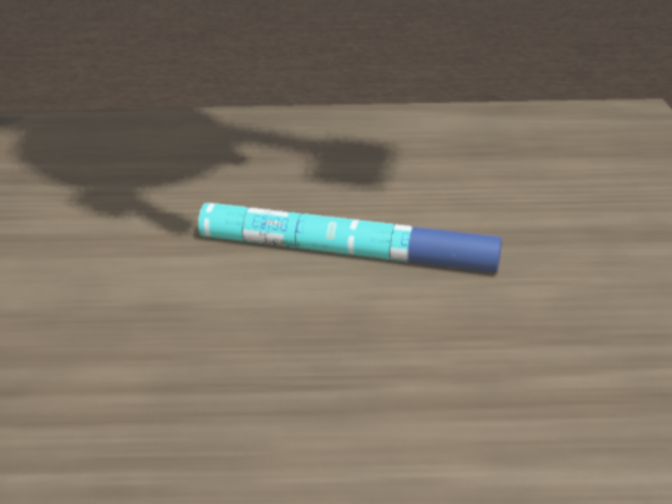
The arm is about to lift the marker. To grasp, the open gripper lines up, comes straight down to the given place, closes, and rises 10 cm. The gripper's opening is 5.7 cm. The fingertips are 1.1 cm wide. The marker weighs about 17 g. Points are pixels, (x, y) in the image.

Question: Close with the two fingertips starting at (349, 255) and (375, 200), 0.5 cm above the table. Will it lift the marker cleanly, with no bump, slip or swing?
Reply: Yes.
